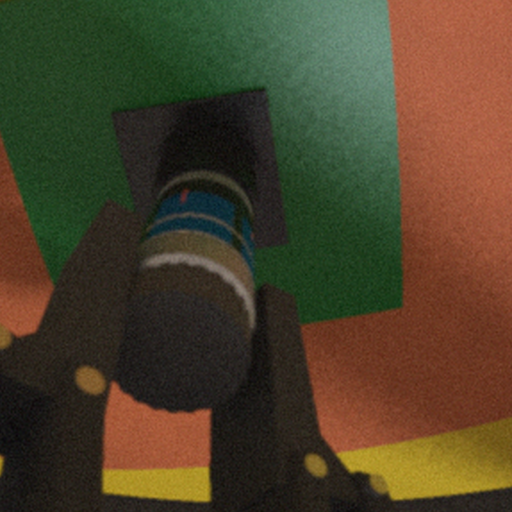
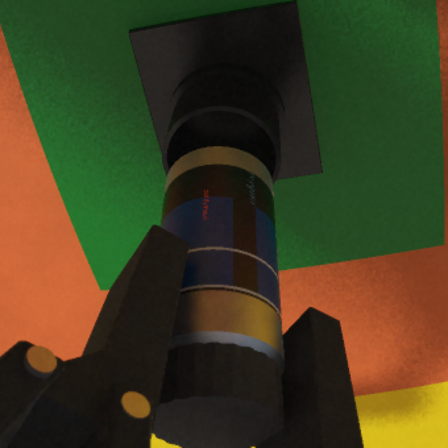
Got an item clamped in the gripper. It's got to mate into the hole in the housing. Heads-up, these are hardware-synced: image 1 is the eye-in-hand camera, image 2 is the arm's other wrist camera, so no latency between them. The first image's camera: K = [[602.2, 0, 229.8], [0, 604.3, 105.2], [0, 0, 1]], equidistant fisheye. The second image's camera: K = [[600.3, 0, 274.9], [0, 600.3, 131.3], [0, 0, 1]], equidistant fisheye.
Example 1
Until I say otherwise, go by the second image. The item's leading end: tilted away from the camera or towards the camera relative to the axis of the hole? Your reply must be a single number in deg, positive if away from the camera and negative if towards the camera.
-10

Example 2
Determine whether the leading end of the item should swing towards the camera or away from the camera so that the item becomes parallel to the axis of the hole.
Away
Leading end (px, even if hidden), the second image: [219, 182]
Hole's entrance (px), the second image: [221, 160]

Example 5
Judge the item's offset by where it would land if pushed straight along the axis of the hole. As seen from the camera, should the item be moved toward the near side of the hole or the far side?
near

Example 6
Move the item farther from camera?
No
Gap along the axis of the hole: 7 mm
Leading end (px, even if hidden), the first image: [203, 217]
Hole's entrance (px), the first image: [203, 215]

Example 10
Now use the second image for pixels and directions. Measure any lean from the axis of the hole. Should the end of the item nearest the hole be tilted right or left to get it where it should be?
right

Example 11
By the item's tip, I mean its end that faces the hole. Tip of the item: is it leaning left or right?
Left.
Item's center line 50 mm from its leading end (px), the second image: [215, 333]
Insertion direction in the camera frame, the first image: [0.00, -0.35, 0.94]
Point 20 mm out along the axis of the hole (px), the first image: [200, 251]
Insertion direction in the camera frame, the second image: [-0.02, -0.46, 0.89]
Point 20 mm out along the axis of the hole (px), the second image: [216, 199]
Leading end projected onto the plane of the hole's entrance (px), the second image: [220, 170]
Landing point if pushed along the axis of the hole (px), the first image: [204, 205]
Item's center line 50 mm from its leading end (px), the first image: [186, 298]
